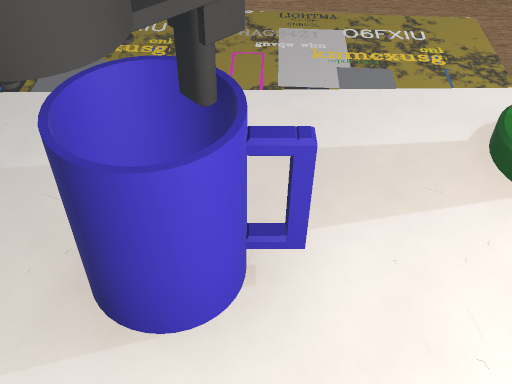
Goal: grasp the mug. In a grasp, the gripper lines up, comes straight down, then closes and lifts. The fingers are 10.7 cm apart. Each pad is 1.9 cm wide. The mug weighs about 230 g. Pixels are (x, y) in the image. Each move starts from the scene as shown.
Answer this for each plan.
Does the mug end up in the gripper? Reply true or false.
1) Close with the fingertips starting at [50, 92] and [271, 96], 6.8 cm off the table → false
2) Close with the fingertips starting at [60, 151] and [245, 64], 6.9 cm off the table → false
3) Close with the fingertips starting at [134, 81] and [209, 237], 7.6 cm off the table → true
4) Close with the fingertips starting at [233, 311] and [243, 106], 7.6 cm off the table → true
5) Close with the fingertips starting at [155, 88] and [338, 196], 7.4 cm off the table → true
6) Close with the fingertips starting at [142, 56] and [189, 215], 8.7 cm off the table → true
